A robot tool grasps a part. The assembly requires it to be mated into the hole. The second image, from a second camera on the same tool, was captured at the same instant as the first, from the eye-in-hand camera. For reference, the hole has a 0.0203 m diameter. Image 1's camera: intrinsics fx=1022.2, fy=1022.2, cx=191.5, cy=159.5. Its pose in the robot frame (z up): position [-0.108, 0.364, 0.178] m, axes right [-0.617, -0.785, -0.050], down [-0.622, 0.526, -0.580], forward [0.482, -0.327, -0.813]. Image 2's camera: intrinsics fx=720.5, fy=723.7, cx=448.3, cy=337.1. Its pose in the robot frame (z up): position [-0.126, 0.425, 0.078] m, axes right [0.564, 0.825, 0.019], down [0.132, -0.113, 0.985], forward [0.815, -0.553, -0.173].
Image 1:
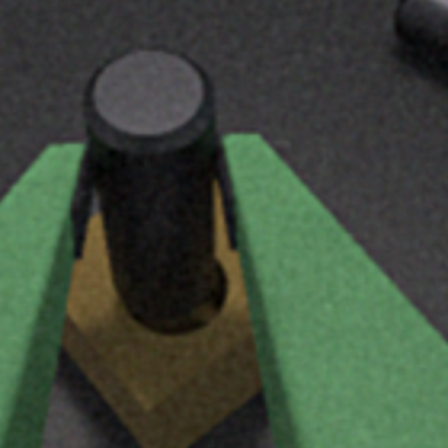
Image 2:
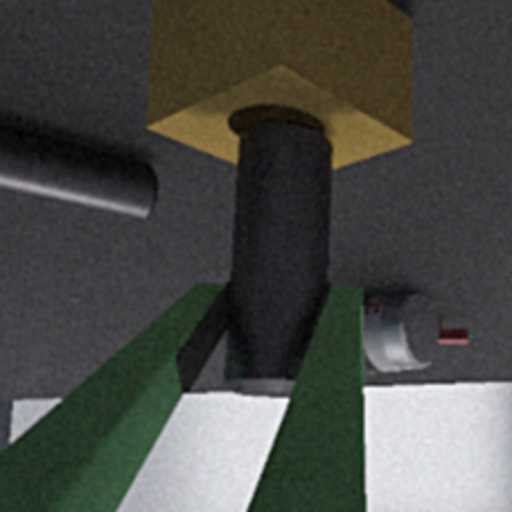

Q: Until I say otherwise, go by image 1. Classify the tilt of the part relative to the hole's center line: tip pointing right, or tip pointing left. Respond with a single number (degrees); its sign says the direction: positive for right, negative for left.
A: -2

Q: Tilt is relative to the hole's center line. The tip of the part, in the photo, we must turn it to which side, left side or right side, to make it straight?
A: right

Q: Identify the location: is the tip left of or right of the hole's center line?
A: Left

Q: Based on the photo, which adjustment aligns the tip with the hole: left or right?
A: Right

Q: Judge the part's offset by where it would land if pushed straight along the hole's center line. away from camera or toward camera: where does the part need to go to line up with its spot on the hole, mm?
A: toward camera, 1.7 mm

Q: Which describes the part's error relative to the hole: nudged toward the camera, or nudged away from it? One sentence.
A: It's nudged away from the camera.
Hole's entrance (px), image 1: [175, 287]
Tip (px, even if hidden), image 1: [164, 277]
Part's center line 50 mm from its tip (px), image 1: [150, 114]
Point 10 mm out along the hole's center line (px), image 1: [171, 260]
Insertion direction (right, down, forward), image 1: [0.05, 0.58, 0.81]
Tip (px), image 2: [287, 136]
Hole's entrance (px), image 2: [277, 127]
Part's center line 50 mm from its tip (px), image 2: [275, 368]
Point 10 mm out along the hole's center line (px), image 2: [276, 172]
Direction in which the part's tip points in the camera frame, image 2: [0.01, -0.98, 0.17]
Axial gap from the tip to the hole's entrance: 1.2 mm
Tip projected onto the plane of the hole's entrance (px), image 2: [287, 131]
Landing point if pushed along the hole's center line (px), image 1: [164, 280]
